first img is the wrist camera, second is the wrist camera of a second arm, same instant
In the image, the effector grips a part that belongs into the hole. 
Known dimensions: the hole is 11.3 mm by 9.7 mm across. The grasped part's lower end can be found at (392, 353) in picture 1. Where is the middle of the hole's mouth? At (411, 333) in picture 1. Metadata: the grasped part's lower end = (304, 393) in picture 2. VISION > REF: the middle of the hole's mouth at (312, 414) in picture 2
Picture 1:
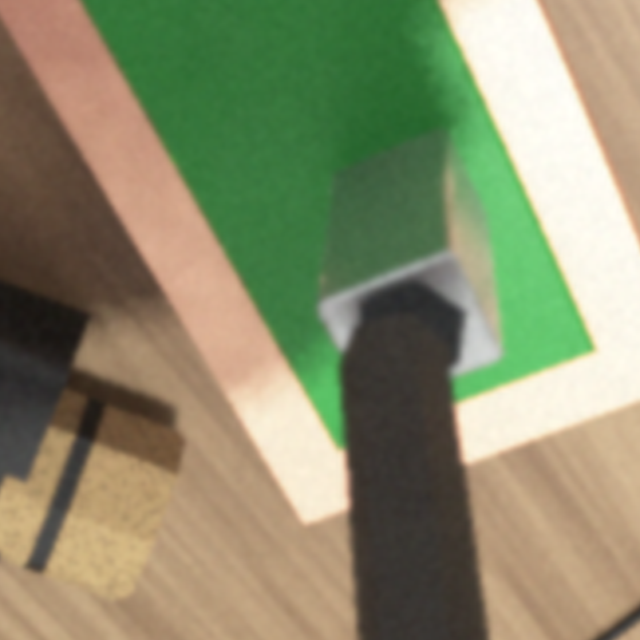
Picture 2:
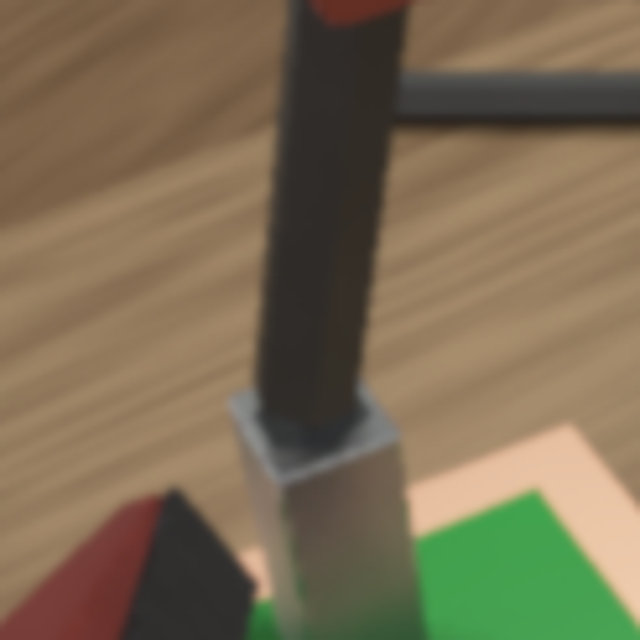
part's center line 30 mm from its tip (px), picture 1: (420, 616)
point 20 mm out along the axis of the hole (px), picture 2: (280, 240)
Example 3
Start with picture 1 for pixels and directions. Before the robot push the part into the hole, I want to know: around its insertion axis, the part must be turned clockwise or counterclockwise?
Counterclockwise
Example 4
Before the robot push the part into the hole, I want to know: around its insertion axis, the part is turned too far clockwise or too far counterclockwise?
Too far clockwise
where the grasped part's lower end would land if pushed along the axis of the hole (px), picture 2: (310, 426)
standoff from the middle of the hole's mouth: 0.40 cm
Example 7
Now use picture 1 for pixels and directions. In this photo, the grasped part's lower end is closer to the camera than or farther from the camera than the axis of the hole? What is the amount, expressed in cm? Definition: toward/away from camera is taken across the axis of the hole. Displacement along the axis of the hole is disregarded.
0.00 cm
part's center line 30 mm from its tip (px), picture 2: (337, 99)
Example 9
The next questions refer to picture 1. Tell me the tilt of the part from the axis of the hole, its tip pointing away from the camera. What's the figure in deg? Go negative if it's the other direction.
-13
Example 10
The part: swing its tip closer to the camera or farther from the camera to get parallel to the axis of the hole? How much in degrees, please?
farther, 13°
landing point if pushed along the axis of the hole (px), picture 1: (392, 333)
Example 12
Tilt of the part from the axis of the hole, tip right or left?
left
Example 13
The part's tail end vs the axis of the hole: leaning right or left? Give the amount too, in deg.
right, 4°
